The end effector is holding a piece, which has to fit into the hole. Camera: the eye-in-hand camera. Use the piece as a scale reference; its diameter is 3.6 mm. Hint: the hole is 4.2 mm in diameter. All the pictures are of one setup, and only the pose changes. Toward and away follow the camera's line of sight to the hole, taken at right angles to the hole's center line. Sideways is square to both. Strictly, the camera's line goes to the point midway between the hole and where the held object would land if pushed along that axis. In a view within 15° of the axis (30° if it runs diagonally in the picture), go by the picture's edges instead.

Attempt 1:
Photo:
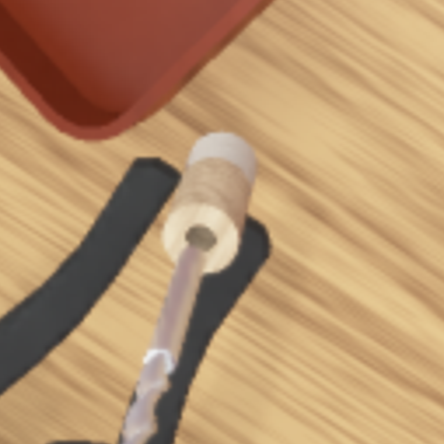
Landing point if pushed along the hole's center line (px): (200, 230)

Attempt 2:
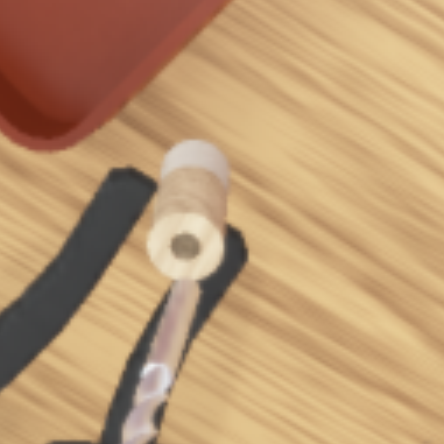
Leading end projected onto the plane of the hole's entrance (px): (191, 254)

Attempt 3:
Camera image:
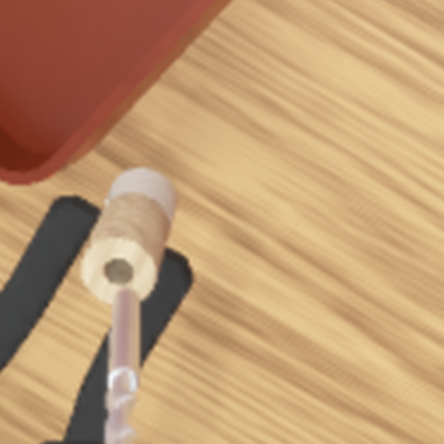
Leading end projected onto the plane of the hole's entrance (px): (138, 262)

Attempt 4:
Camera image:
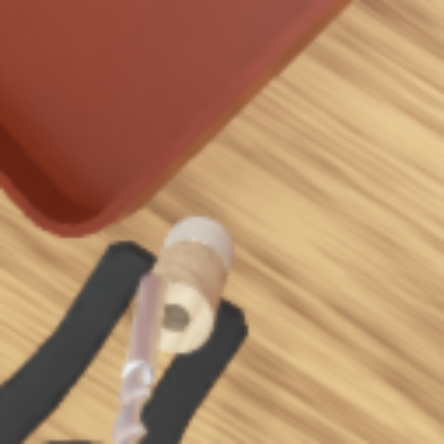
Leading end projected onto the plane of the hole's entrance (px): (156, 278)

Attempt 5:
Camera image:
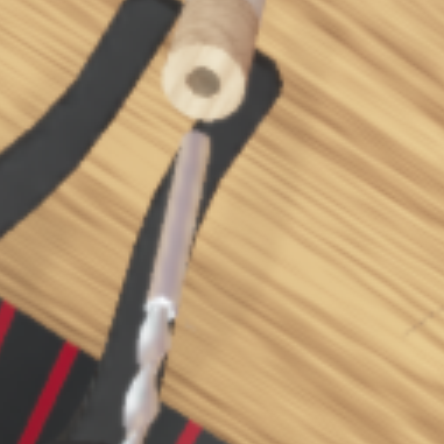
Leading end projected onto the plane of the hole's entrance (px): (203, 114)

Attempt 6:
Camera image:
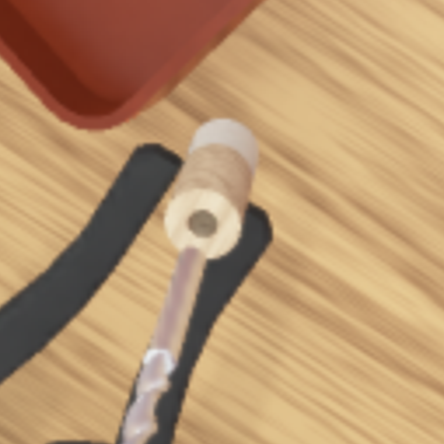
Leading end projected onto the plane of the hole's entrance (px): (202, 224)

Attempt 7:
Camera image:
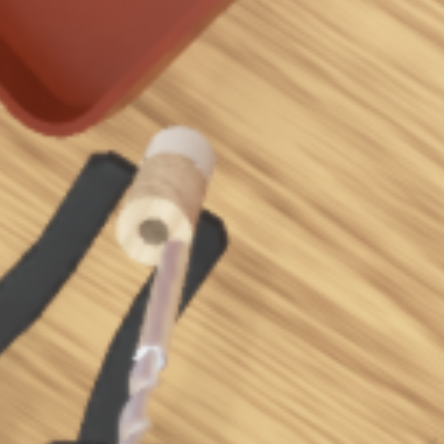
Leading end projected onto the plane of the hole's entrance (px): (187, 215)

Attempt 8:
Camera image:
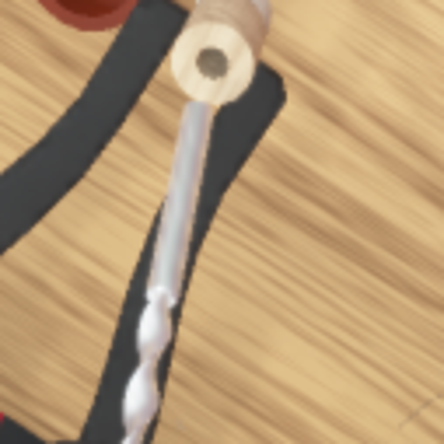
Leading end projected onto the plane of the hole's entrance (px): (210, 82)
